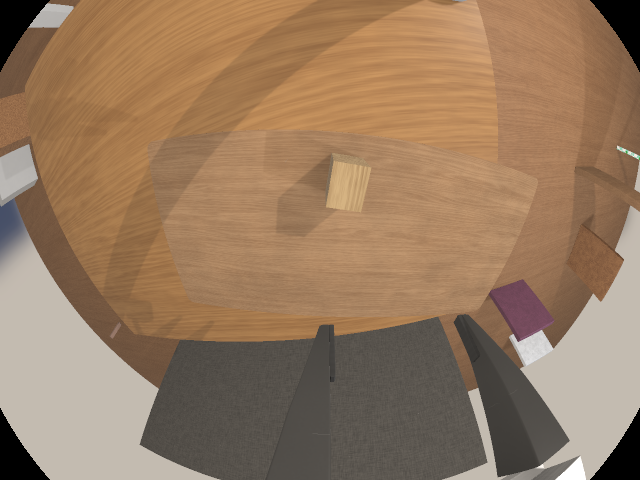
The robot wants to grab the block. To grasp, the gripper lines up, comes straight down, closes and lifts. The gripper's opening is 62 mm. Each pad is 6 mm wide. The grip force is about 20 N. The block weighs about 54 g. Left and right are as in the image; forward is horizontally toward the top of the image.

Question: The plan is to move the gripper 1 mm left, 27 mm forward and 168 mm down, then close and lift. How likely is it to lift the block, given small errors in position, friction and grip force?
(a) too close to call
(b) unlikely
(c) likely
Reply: c

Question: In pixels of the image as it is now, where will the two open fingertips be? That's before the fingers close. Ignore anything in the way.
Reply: (327, 170) and (385, 172)

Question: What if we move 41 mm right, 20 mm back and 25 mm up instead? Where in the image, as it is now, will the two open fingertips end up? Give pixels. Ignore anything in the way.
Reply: (418, 385) and (509, 360)

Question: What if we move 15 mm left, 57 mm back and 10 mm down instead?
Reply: (307, 364) and (398, 360)

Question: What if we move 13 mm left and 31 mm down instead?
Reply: (309, 281) and (416, 279)

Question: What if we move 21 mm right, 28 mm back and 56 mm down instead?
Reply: (359, 288) and (436, 284)
